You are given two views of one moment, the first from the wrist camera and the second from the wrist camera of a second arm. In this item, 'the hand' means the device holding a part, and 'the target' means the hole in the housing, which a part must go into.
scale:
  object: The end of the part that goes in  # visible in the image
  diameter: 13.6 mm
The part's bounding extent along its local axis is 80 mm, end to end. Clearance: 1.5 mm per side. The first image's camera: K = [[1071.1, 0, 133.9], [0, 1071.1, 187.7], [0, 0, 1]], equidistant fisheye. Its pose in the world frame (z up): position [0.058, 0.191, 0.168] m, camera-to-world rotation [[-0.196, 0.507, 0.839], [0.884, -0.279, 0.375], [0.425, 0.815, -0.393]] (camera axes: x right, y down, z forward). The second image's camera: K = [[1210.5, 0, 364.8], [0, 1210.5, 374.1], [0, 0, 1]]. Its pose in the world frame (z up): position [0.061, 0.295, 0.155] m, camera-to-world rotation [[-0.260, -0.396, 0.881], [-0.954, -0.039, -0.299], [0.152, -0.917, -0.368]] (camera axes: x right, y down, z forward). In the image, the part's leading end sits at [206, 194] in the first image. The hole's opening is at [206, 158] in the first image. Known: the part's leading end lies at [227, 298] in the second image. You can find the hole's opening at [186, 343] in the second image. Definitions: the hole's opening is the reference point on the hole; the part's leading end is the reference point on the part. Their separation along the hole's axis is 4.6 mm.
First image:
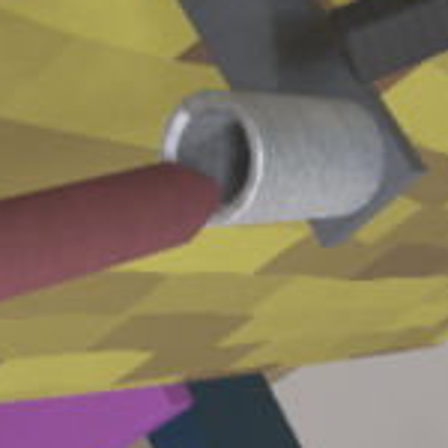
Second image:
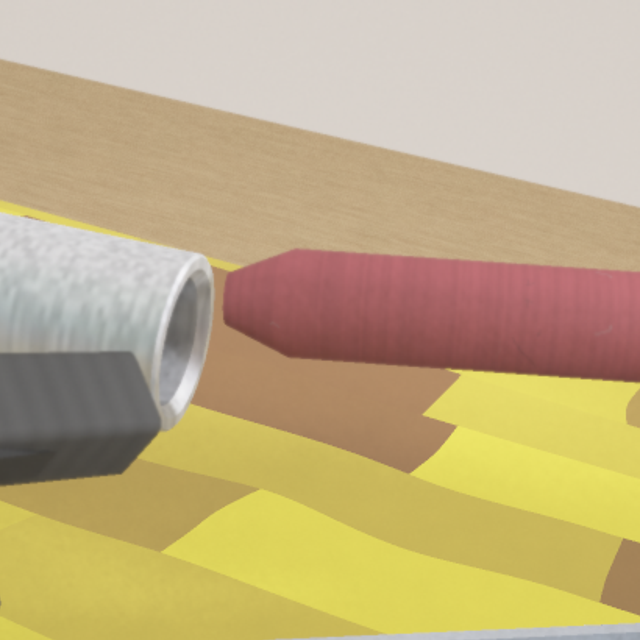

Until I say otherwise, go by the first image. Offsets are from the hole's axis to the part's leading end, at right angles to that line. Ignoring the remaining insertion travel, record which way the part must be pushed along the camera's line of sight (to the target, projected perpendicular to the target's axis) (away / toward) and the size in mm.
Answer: Away, 3.7 mm
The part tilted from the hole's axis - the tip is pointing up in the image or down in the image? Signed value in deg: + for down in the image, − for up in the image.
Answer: -9
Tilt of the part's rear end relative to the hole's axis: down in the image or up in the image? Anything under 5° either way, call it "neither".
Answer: Down
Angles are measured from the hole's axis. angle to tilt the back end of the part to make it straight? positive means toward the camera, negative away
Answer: +2°
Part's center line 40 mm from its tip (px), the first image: [10, 247]
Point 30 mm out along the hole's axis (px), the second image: [416, 393]
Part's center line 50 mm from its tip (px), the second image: [630, 326]
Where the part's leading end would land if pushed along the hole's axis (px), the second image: [192, 291]
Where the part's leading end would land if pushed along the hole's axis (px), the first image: [224, 193]
